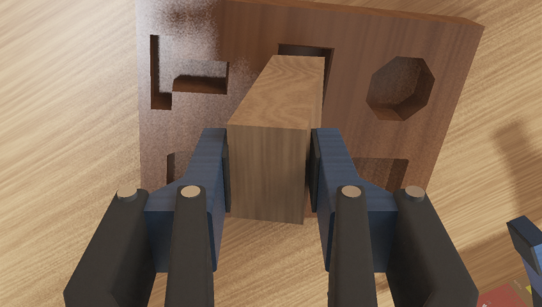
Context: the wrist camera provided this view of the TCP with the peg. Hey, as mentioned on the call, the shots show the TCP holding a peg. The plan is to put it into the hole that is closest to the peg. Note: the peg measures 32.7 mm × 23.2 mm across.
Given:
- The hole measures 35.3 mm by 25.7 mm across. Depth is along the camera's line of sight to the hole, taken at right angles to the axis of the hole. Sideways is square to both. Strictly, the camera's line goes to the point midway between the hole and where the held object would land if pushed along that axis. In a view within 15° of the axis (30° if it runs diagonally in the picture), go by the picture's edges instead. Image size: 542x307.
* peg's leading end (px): (297, 91)
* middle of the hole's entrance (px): (300, 83)
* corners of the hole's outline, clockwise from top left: (279, 45), (332, 49), (319, 117), (269, 115)
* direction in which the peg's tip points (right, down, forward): [0.17, -0.45, 0.87]
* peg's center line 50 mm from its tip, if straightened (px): (325, 142)
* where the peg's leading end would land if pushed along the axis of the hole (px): (293, 82)
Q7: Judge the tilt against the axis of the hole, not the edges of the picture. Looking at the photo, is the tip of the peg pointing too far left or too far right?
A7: It's pointing too far right.
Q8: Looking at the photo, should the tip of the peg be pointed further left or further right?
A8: It should be pointed further left.
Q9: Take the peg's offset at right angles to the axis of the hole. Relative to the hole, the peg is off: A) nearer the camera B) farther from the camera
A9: A
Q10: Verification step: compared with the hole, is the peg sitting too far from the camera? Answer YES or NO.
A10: NO
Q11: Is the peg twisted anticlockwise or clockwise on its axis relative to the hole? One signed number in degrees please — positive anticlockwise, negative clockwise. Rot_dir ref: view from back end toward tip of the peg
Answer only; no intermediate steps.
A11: 7
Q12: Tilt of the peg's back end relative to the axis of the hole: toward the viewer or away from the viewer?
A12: toward
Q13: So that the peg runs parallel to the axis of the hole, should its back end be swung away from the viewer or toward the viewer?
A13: away
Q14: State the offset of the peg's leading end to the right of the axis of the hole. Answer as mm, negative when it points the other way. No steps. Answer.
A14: -3
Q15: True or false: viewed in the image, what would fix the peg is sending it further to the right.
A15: True
